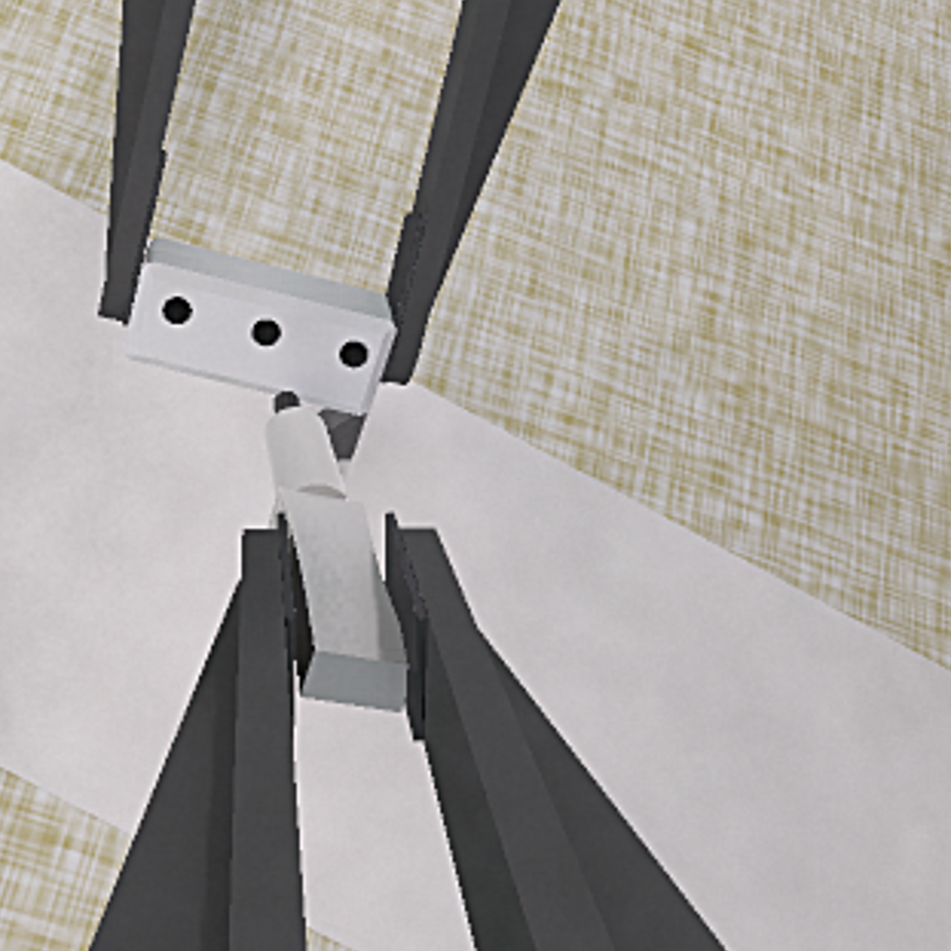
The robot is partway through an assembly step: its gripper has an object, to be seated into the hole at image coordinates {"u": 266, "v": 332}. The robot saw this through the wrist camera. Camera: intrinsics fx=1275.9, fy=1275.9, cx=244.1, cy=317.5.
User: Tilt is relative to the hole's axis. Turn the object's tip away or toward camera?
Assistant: away
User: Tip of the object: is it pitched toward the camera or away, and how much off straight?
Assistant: Toward, 2°
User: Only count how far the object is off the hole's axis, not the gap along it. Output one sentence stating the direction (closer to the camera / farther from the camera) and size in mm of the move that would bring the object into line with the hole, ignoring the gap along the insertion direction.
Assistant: Move it 7.3 mm closer to the camera.
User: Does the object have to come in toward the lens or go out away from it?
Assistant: in
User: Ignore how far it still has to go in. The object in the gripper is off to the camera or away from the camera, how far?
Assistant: Away from the camera, 7.3 mm.
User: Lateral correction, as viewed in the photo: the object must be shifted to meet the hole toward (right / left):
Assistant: Left
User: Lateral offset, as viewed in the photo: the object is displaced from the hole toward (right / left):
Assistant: Right
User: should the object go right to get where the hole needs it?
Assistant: no
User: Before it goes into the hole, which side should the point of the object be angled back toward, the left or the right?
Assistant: It should be angled back toward the right.
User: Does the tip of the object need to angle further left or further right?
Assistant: Further right
